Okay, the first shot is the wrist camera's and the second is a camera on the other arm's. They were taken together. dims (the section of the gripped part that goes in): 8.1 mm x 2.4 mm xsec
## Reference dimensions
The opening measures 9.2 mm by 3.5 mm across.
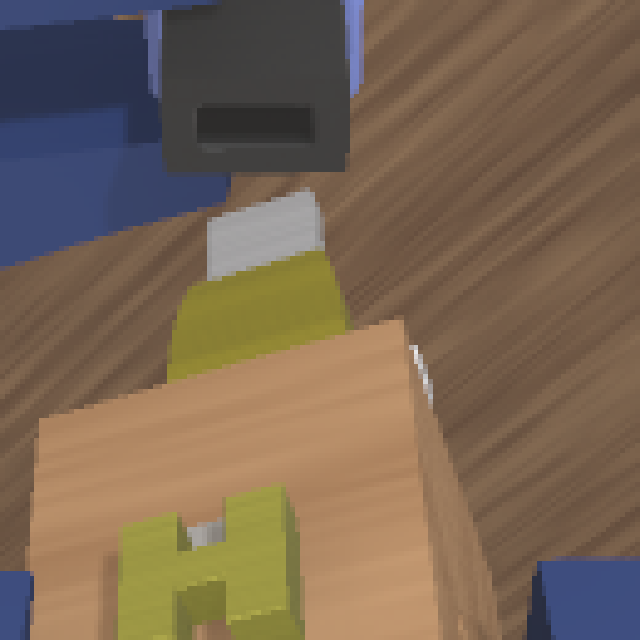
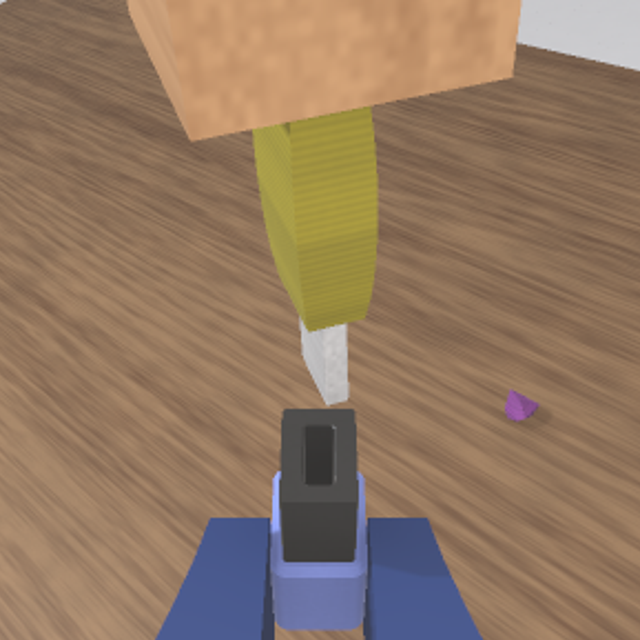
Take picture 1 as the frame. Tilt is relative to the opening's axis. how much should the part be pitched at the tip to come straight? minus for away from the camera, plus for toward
+3°
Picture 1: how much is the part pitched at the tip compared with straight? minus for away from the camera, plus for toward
-3°
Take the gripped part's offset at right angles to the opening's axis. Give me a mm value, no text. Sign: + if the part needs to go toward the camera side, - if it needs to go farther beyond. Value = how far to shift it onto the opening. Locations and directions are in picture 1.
0.7
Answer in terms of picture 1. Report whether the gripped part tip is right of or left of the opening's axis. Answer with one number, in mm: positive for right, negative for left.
0.6
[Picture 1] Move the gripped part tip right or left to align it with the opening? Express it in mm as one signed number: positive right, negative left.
-0.6
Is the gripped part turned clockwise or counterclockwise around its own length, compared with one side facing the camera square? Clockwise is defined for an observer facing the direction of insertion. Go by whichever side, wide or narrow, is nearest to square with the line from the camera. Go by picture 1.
counterclockwise
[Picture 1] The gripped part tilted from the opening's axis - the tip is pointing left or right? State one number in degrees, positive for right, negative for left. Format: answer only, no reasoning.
-1
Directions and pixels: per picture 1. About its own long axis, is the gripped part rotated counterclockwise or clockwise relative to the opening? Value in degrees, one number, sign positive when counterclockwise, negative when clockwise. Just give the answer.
18
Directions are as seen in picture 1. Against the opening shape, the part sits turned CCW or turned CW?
CCW
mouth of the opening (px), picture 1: [255, 127]
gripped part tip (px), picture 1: [264, 216]
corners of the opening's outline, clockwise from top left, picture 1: [193, 107], [316, 106], [315, 145], [195, 147]
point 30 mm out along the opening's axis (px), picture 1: [258, 394]
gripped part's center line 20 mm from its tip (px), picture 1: [271, 391]
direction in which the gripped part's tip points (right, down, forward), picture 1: [-0.03, -0.73, 0.68]
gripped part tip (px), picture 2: [325, 378]
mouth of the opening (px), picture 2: [318, 453]
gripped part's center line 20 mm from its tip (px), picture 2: [314, 187]
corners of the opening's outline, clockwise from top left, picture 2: [303, 423], [334, 424], [335, 484], [302, 484]
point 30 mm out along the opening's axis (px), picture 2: [318, 195]
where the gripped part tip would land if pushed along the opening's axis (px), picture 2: [324, 449]
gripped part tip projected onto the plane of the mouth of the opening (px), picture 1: [262, 134]
